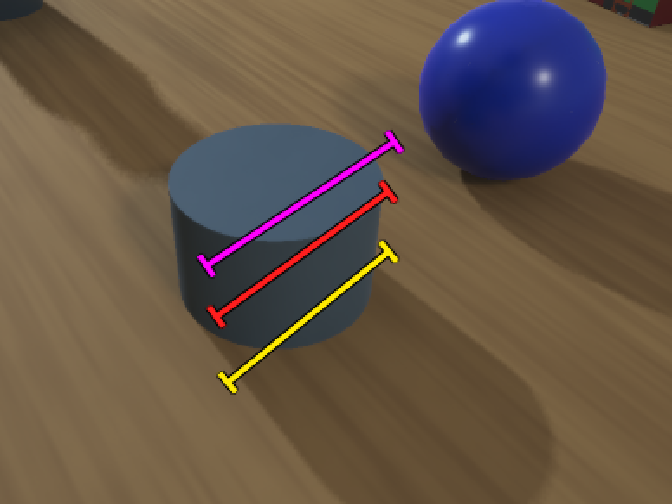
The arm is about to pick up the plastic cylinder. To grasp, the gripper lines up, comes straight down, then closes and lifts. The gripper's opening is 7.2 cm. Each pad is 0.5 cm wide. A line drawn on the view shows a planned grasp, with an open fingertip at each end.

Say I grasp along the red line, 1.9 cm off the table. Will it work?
Yes.
